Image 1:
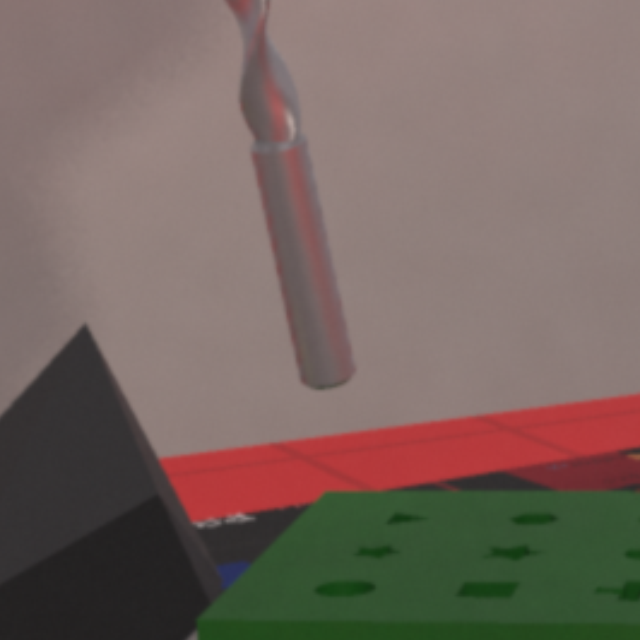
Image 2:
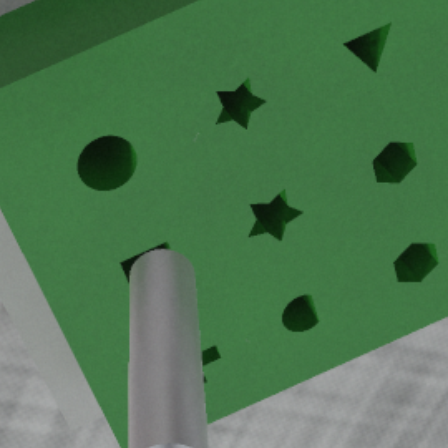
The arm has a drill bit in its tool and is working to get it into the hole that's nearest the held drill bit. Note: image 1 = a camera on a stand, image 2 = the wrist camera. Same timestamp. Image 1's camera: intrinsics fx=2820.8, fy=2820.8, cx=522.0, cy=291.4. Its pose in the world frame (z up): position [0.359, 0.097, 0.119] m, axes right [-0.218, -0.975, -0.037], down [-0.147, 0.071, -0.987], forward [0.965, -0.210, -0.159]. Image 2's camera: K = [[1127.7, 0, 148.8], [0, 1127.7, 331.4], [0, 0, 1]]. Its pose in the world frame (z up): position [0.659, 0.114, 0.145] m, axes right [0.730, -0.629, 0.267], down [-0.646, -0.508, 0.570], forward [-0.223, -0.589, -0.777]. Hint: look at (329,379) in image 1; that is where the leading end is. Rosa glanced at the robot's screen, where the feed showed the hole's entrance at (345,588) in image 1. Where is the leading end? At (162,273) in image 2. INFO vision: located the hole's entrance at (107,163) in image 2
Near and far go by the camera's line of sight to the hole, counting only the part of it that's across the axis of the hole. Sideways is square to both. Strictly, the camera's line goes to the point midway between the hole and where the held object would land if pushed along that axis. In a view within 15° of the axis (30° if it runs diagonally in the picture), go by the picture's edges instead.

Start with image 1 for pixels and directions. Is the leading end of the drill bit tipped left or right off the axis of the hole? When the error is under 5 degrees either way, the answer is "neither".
Right
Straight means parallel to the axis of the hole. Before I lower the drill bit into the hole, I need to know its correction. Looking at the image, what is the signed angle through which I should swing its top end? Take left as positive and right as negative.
-9°
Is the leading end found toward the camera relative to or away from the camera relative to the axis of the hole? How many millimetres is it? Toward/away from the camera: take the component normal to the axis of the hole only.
Toward, 0.1 mm
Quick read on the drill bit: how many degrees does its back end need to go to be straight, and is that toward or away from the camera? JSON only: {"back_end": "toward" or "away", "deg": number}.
{"back_end": "away", "deg": 12}
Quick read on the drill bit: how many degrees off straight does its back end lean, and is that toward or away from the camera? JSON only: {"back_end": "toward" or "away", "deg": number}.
{"back_end": "toward", "deg": 12}
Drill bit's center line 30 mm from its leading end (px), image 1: (269,104)
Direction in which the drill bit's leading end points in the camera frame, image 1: [0.17, 0.91, 0.37]
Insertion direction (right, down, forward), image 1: [0.04, 0.99, 0.16]
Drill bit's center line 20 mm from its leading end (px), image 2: (167,419)
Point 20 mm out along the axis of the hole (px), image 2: (160,264)
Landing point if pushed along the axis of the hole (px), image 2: (103,160)
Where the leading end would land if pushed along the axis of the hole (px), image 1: (339,589)
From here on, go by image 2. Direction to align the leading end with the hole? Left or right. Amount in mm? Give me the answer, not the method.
Right, 0.2 mm
